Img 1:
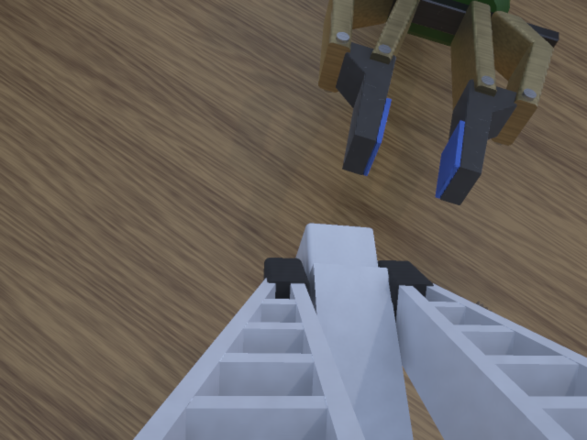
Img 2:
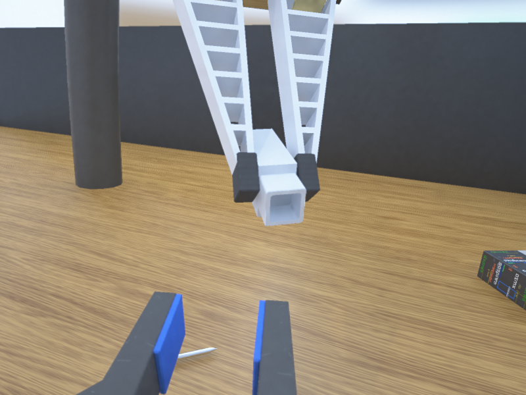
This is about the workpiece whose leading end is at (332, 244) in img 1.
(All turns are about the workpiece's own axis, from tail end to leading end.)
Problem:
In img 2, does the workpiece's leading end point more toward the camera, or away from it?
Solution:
Toward

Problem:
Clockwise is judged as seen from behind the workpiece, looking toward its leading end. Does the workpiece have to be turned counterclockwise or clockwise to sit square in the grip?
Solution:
Counterclockwise
